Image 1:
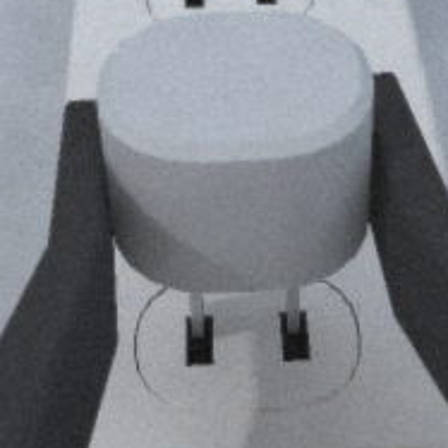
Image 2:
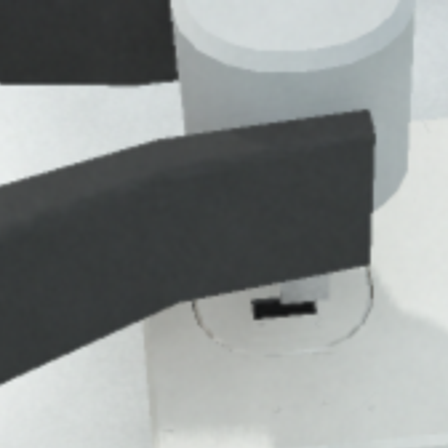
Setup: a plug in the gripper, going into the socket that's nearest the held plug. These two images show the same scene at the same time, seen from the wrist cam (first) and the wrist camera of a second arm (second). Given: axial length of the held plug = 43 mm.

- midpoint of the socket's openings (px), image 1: [247, 337]
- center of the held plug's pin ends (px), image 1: [245, 318]
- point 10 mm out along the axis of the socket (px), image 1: [244, 286]
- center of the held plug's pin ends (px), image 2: [299, 265]
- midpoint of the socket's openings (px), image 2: [279, 272]
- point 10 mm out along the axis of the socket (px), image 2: [276, 212]
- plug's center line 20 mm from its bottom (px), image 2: [295, 138]
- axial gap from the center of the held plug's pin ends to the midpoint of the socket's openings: 0.7 mm
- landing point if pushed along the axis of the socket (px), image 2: [299, 269]
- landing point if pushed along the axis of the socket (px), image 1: [245, 321]
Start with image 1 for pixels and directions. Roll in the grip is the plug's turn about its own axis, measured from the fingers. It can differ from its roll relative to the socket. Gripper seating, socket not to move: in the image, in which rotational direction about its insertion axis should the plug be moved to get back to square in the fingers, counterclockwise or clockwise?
Counterclockwise
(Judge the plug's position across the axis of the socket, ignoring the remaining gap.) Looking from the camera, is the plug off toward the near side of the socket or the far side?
Far side
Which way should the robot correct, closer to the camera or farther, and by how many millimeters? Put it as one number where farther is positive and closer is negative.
-2.7 mm
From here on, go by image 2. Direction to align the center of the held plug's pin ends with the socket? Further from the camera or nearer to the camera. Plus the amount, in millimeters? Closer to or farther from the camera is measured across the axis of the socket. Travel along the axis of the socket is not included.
0.3 mm nearer
